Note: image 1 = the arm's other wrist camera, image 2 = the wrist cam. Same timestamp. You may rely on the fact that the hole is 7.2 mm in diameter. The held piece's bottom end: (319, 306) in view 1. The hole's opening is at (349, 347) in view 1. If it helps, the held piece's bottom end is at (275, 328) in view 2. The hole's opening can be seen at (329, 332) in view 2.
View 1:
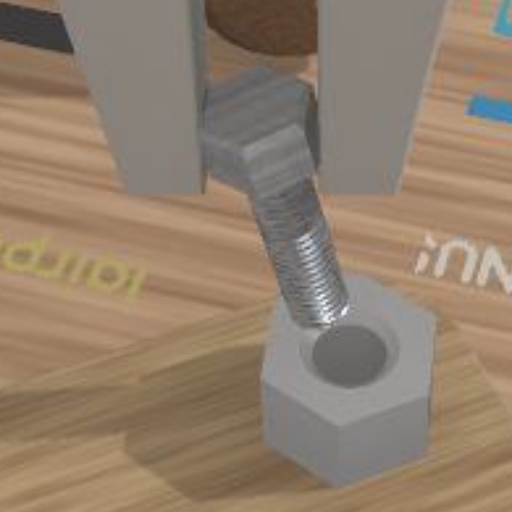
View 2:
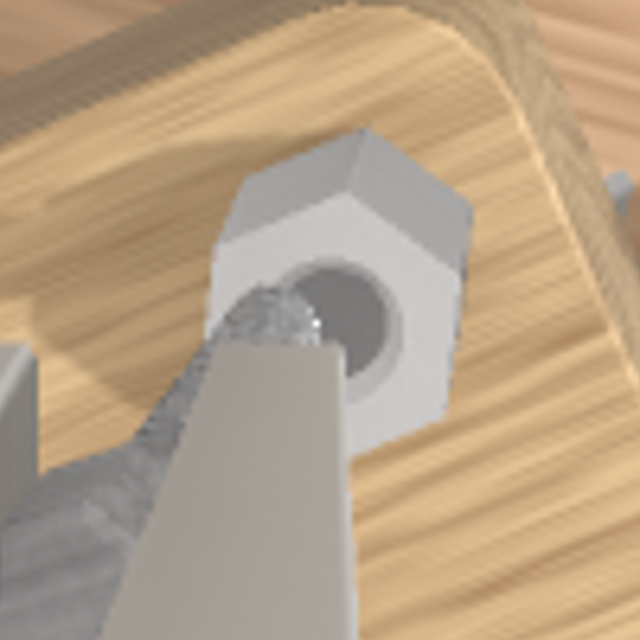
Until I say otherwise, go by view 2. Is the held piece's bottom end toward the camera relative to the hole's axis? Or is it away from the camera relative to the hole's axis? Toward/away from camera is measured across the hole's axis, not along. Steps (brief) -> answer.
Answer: View 2: leading end at (275, 328), hole at (329, 332)
View 1: leading end at (319, 306), hole at (349, 347)
Let g be the gap along the axis, d the offset away from view 2's camera, and s the offset to the right in view 2
s ≈ -3.3 mm
In view 2 it looks 0.6 mm out along the axis: 0.46 g + 0.89 d + 0.02 s = 0.6
In view 1 it looks 3.8 mm out along the axis: 0.6 g - 0.77 d - 0.23 s = 3.8
Solving: g = 3.6 mm, d = -1.1 mm
=> toward
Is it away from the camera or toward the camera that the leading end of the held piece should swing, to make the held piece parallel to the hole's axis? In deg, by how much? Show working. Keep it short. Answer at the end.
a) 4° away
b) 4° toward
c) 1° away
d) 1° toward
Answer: Leading end at (275, 328)
20 mm back along its center line: (141, 515)
If it were straight, that would be at (212, 513)
The difference has a component of 27.0 px away from the camera
At about 18.67 px/mm, that's 27.0 / 18.67 = 1.4 mm
Its rear end leans asin(1.4 / 20) = 4° that way, so its leading end points toward the camera
=> a
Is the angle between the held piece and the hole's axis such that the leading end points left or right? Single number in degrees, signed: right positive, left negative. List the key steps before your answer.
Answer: Leading end at (275, 328)
20 mm back along its center line: (141, 515)
If it were straight, that would be at (212, 513)
The difference has a component of 67.4 px left
At about 18.85 px/mm, that's 67.4 / 18.85 = 3.6 mm
Its rear end leans asin(3.6 / 20) = 10° that way, so its leading end points right
=> 10
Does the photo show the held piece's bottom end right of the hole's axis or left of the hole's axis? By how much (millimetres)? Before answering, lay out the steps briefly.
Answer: Leading end at (275, 328), hole at (329, 332)
Gap along the axis ≈ 3.6 mm
Pushed straight in, it lands at (284, 300)
Its miss has a component of 52.4 px left
Scale that way ≈ 15.67 px/mm
Offset = 52.4 / 15.67 = 3.3 mm
=> left, 3.3 mm
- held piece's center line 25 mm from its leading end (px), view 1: (260, 130)
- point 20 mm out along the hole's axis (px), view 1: (350, 208)
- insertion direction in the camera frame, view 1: [0.00, 0.68, 0.73]
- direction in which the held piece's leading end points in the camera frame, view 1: [0.19, 0.66, 0.73]
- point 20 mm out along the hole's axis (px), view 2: (277, 512)
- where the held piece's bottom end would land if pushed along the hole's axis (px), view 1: (319, 329)
